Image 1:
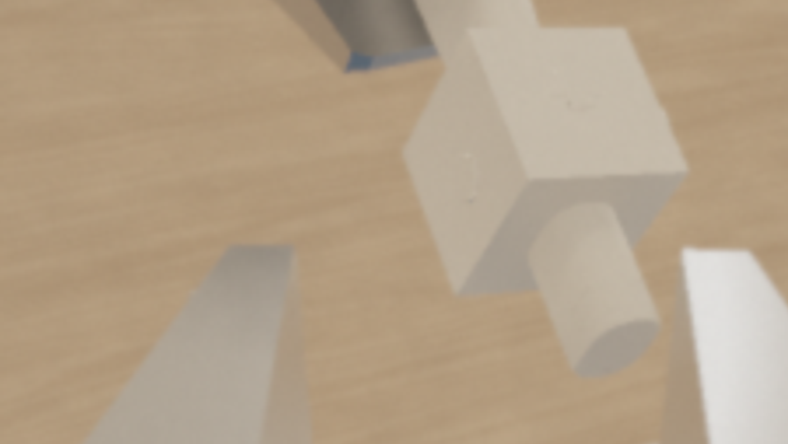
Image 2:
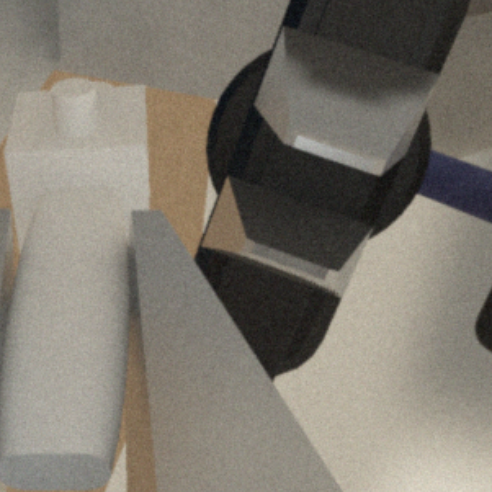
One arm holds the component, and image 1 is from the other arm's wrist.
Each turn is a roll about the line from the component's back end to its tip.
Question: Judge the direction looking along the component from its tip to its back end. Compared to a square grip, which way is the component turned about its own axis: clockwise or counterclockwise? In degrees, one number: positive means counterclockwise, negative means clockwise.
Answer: -6
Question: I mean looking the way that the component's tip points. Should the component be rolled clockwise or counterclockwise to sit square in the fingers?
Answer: clockwise
